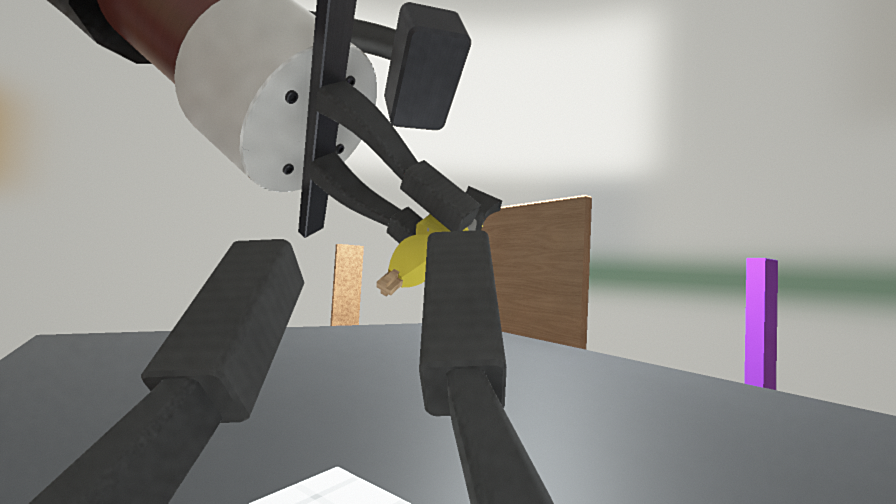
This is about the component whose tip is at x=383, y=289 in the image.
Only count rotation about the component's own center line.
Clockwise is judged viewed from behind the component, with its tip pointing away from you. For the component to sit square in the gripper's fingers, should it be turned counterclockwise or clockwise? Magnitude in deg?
14° counterclockwise
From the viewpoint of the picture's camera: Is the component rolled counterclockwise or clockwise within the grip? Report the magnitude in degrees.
14° counterclockwise
